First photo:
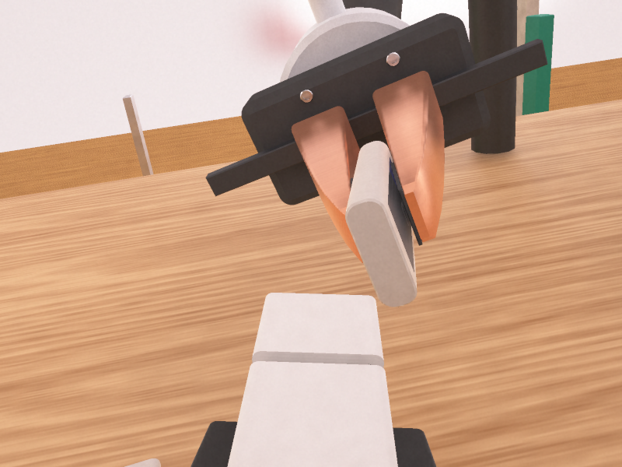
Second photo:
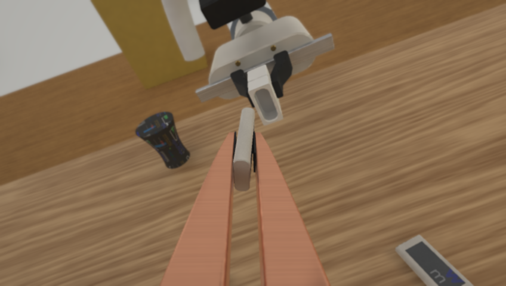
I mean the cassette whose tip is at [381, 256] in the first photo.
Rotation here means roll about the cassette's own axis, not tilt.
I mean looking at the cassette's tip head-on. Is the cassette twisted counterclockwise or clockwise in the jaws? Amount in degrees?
0 deg
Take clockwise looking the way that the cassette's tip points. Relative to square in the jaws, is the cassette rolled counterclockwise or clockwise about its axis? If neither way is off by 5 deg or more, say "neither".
neither
